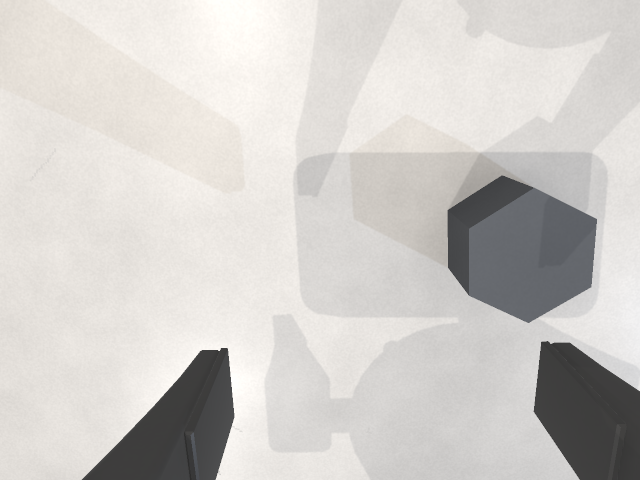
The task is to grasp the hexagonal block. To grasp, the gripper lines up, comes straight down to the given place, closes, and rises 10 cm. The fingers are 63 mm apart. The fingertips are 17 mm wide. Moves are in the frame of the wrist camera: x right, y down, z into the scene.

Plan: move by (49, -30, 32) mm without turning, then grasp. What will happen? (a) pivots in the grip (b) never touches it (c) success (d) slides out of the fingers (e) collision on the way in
c
